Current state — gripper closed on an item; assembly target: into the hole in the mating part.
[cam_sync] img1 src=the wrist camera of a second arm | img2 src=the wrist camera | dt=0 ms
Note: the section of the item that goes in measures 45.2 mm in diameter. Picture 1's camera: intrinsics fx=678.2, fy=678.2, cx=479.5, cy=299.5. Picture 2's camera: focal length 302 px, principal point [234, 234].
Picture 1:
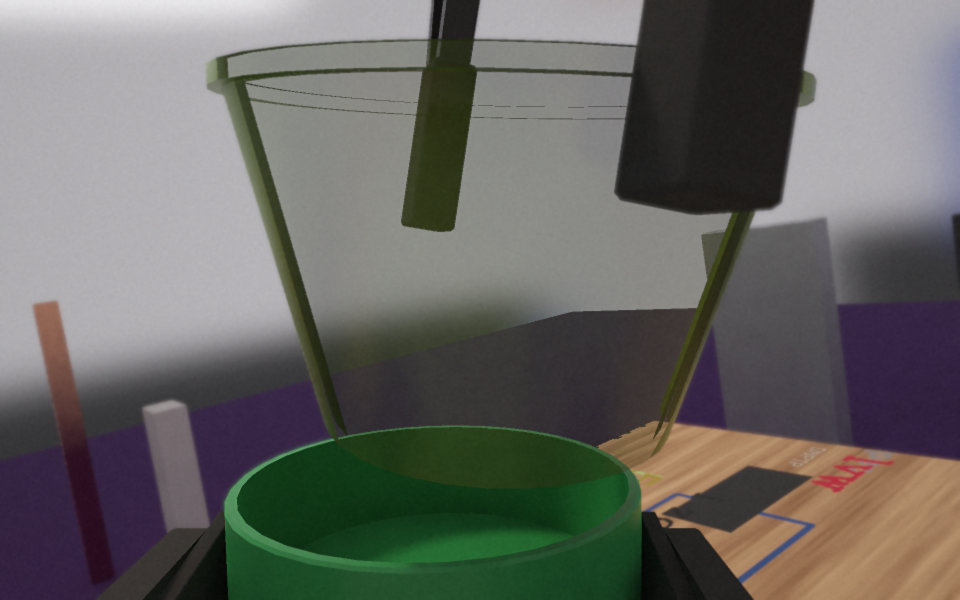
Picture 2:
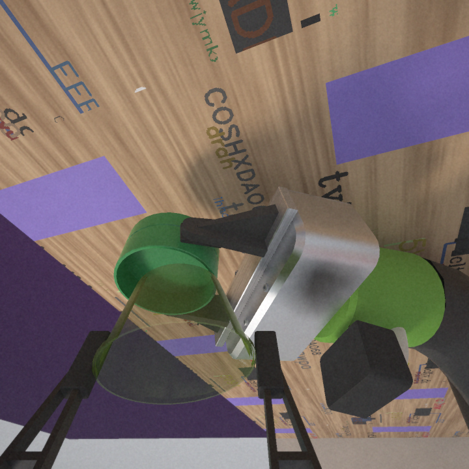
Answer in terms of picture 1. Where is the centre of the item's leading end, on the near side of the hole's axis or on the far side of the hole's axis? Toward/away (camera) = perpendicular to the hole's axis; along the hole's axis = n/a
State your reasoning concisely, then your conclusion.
Picture 1: leading end at [496, 408], hole at [436, 476]
Picture 2: leading end at [179, 293], hole at [165, 284]
Let g be the gap along the axis, d the offset away from picture 1's camera, and s the offset to the right in picture 1
s ≈ 8.6 mm
In picture 1 it looks 8.6 mm out along the axis: 0.95 g + 0.32 d - 0.01 s = 8.6
In picture 2 it looks 8.1 mm across the axis (right is positive): -1.0 d - 0.01 s = 8.1
Solving: g = 11.9 mm, d = -8.2 mm
Answer: Near side
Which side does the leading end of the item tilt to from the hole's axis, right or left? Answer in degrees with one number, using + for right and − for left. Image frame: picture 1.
-2
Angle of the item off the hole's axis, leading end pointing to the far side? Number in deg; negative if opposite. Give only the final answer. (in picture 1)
8
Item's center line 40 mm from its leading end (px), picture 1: [505, 98]
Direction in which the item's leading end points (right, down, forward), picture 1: [-0.02, 0.98, 0.21]
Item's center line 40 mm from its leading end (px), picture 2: [178, 366]
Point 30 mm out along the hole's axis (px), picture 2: [154, 329]
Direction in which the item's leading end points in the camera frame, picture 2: [-0.13, -0.63, 0.77]
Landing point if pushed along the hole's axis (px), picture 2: [182, 277]
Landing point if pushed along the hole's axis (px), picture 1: [497, 494]
